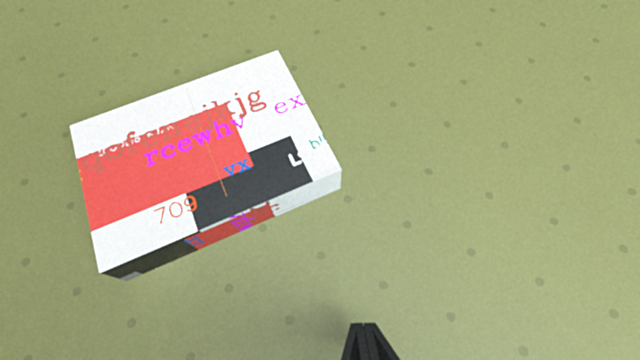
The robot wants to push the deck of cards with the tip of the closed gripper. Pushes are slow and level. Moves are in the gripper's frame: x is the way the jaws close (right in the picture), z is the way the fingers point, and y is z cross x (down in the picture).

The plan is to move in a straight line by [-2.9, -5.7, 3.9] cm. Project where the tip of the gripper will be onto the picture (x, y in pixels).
[274, 145]

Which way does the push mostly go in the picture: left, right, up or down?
up

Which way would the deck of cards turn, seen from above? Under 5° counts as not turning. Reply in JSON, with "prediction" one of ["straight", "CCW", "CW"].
{"prediction": "CCW"}
